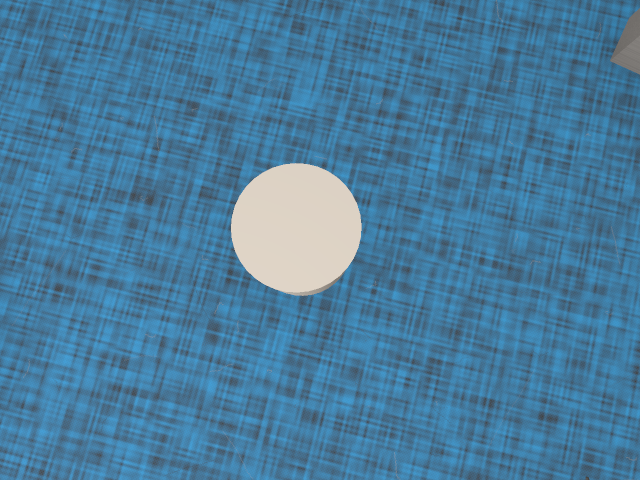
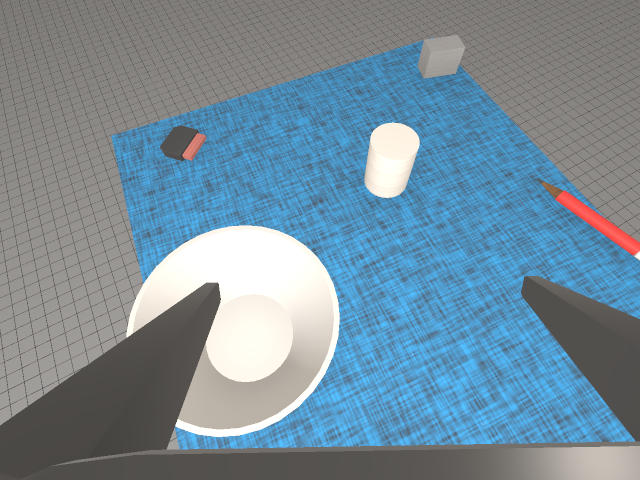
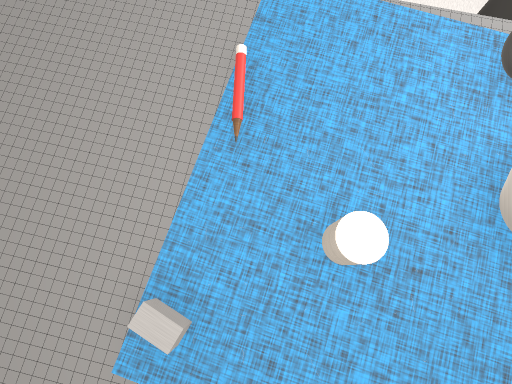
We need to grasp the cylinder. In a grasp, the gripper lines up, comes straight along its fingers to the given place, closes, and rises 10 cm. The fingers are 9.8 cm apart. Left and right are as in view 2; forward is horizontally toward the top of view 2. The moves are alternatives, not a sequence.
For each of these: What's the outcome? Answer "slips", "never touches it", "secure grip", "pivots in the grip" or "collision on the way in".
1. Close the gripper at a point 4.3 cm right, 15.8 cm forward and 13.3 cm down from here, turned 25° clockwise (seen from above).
secure grip
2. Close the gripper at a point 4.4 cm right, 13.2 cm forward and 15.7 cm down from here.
collision on the way in
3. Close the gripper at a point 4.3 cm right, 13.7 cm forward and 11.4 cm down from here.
never touches it
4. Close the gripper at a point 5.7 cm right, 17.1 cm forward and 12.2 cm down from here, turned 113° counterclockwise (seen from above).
slips
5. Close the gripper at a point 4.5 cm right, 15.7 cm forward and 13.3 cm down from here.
secure grip
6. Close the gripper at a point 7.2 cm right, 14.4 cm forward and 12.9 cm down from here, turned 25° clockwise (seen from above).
collision on the way in
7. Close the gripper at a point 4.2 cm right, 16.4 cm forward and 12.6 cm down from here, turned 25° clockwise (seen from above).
secure grip
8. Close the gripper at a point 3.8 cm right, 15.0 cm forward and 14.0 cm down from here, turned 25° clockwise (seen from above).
slips
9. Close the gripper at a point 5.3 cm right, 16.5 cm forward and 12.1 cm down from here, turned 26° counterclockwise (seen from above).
secure grip
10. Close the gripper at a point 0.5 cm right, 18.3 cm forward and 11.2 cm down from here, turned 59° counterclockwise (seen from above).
never touches it
